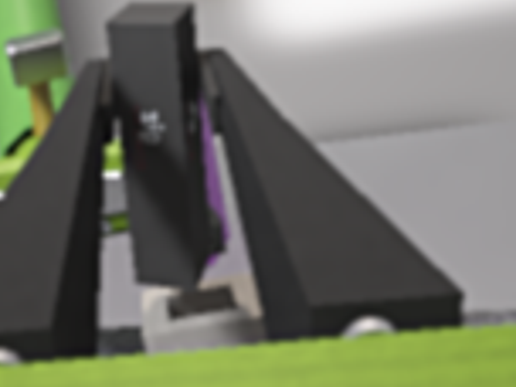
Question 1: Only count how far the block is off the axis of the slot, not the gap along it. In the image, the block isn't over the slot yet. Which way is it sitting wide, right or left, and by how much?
Left, 5.3 mm
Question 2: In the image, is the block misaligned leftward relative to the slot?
Yes
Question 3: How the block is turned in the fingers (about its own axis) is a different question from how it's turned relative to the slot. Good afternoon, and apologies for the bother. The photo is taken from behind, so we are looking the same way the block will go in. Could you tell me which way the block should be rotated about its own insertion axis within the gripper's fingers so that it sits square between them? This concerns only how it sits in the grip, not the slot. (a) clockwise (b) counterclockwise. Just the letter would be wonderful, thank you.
b
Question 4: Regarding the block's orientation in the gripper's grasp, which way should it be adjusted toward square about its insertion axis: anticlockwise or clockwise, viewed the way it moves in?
Anticlockwise
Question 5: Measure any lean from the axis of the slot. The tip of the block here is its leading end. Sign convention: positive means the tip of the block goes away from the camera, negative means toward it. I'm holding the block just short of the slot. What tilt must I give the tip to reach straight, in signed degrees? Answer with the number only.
-17.7
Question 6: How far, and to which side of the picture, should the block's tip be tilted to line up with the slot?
4.3° to the right
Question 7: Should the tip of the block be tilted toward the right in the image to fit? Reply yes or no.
yes
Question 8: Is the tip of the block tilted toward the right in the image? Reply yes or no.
no
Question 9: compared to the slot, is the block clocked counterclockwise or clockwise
clockwise
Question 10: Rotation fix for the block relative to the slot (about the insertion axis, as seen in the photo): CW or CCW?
CCW
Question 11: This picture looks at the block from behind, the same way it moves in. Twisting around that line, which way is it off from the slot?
Clockwise.
